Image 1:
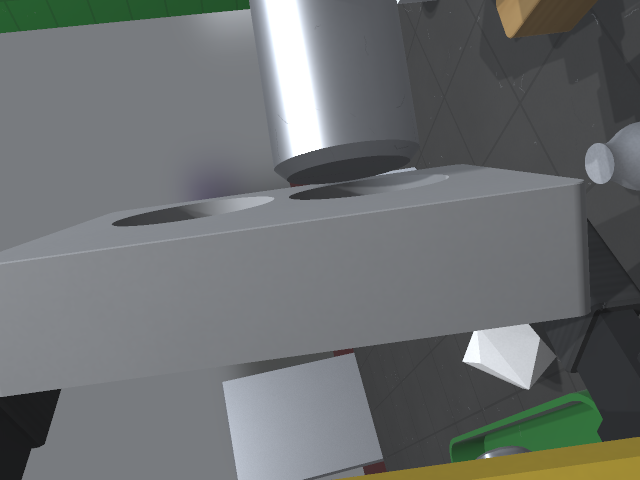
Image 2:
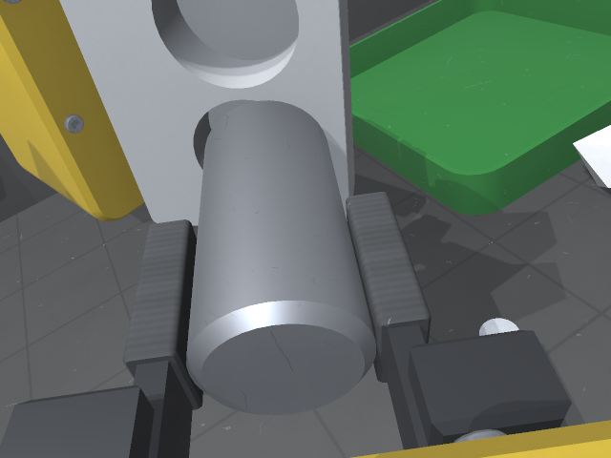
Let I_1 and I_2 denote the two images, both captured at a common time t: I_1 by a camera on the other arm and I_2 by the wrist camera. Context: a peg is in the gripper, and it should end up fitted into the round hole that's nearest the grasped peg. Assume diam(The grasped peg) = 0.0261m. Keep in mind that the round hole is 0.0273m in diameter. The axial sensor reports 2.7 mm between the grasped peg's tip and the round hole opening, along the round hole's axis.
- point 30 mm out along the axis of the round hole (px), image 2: (219, 251)
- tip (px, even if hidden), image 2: (267, 151)
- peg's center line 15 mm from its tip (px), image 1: (335, 89)
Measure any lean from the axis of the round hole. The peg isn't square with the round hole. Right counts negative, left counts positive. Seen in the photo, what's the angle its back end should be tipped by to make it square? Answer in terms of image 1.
-1.8°
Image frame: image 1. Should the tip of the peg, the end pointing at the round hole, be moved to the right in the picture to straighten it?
No
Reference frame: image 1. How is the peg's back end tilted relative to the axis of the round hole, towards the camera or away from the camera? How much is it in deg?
13.3° away
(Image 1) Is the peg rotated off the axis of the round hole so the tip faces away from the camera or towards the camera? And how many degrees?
13.3° towards
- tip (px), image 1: (348, 171)
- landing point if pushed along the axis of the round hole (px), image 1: (350, 186)
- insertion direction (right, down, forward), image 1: [0.13, 0.97, 0.19]
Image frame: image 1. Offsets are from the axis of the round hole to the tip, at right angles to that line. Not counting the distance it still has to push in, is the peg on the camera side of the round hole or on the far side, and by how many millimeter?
On the far side, 4 mm.
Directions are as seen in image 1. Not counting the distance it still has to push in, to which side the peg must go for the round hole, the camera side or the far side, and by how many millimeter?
To the camera side, 4 mm.
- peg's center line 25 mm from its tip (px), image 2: (273, 229)
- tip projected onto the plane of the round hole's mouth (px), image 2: (269, 144)
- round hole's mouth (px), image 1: (367, 186)
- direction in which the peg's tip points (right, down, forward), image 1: [0.15, 0.99, -0.04]
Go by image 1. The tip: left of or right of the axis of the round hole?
left
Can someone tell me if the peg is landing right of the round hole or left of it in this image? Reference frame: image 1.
It's landing left of it.
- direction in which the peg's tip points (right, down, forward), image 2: [-0.10, -0.67, 0.73]
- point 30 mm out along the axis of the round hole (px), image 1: (345, 0)
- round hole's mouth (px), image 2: (253, 154)
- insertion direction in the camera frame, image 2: [0.13, -0.70, 0.71]
